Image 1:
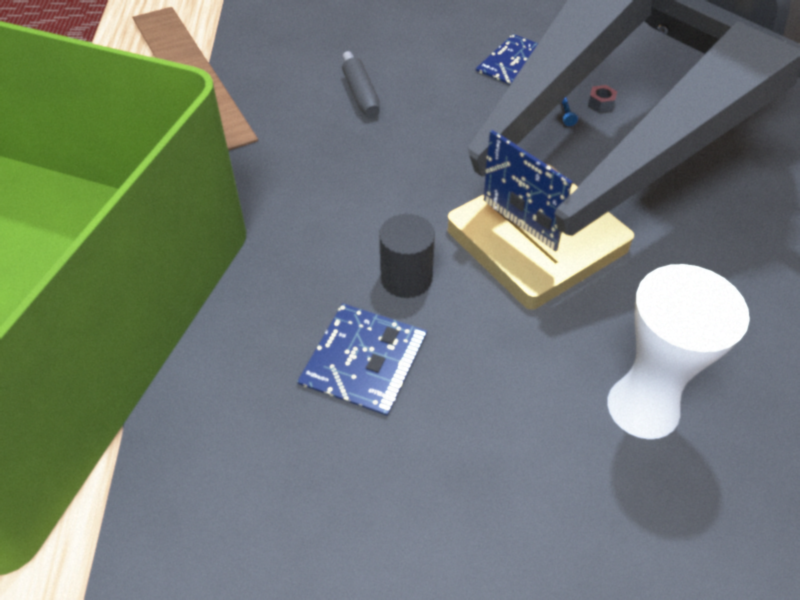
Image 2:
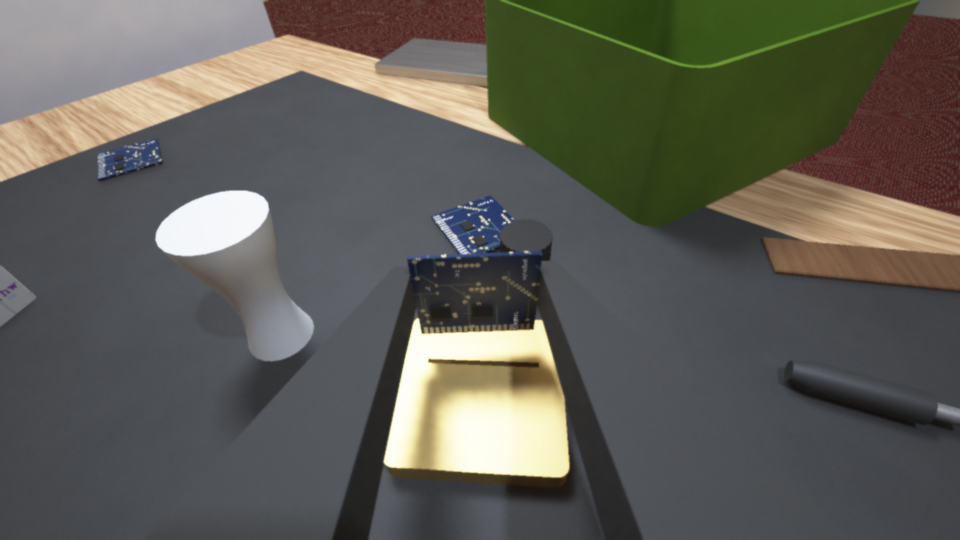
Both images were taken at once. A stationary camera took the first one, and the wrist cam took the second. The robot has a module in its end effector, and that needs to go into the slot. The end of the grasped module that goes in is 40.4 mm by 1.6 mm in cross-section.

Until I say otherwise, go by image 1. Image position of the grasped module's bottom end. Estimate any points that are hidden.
[519, 225]

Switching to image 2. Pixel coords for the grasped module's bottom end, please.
[477, 330]

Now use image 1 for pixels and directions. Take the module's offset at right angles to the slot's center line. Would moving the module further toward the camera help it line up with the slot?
No

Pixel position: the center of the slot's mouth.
[524, 233]

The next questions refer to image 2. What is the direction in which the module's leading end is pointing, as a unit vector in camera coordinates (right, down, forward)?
[0.02, 0.72, 0.70]

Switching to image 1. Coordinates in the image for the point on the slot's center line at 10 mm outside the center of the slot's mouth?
[527, 217]

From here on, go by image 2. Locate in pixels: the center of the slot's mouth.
[482, 362]

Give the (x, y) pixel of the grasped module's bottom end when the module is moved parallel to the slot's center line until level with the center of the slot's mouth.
[478, 348]

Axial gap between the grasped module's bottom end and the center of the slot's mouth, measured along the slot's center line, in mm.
11 mm

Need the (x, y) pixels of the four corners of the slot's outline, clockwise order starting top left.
[428, 358], [539, 362], [539, 367], [427, 363]

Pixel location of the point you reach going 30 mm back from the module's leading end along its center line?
[475, 271]

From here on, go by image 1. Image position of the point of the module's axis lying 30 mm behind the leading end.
[527, 169]

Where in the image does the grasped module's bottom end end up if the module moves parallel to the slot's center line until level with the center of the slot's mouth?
[516, 242]

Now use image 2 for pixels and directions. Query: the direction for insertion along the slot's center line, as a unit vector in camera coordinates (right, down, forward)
[0.04, 0.71, 0.70]

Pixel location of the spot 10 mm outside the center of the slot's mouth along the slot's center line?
[481, 346]

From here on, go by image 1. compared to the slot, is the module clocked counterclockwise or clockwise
counterclockwise

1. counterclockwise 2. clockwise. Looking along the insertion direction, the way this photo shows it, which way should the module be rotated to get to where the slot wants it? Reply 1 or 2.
2

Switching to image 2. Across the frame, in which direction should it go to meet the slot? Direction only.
right

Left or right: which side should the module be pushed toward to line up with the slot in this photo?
right
